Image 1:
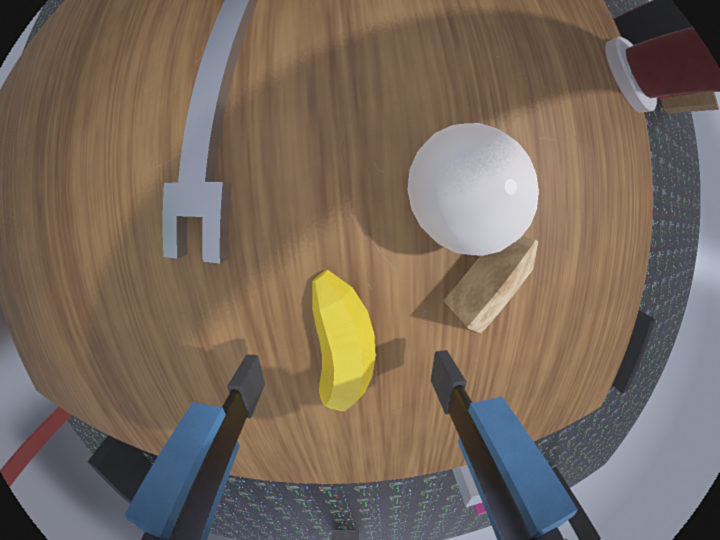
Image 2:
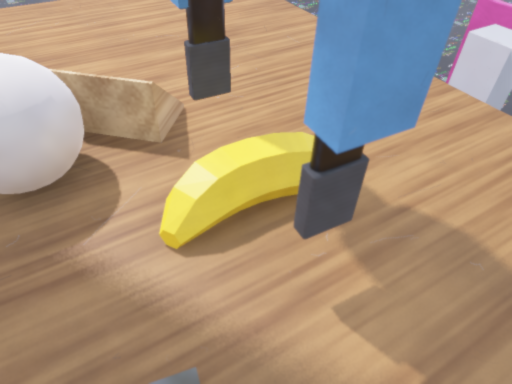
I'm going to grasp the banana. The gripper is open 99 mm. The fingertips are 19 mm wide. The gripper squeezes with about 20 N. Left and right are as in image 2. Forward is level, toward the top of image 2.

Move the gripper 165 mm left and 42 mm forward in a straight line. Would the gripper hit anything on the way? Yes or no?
Yes
